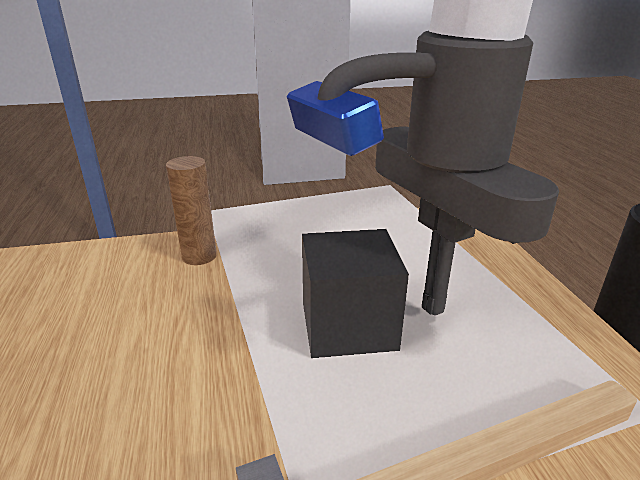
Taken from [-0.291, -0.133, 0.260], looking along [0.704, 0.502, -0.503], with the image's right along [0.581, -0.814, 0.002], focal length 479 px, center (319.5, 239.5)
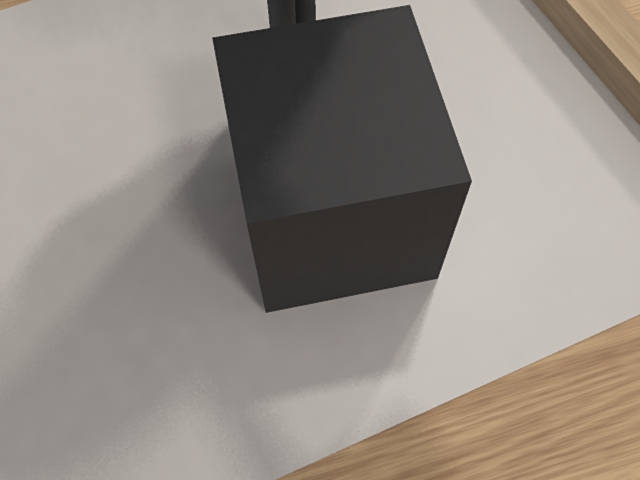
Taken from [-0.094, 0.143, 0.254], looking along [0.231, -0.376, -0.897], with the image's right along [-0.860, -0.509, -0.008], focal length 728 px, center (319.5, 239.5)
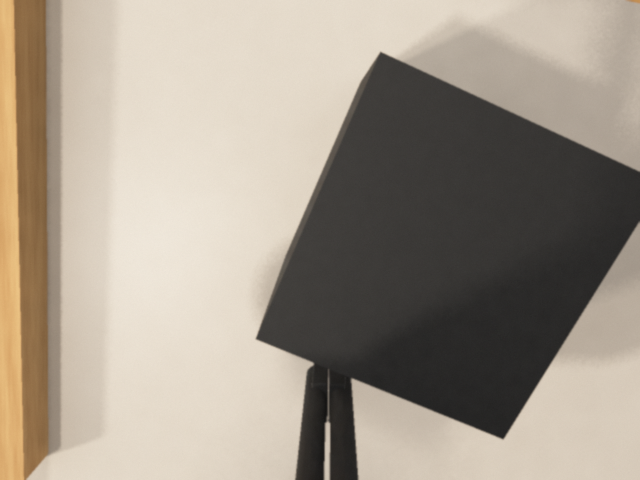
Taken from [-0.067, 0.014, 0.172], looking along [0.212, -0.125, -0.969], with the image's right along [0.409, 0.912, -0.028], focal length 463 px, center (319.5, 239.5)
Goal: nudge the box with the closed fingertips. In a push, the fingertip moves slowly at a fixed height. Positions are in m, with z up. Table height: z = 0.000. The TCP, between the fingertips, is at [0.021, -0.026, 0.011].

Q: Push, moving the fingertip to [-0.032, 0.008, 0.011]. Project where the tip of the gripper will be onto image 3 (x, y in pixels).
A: [357, 223]

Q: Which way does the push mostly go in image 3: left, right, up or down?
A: up

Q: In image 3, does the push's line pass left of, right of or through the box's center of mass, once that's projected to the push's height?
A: Left of it

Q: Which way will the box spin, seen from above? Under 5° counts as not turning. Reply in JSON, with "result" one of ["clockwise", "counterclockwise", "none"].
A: {"result": "clockwise"}

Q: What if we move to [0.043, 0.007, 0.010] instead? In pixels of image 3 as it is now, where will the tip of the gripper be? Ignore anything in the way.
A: [428, 396]

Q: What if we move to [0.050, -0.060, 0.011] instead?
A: [281, 468]

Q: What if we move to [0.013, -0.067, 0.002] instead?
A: [230, 385]

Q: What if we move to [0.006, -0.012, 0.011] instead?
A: [347, 334]

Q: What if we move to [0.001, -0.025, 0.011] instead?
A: [311, 335]

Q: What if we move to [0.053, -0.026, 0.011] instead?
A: [361, 446]
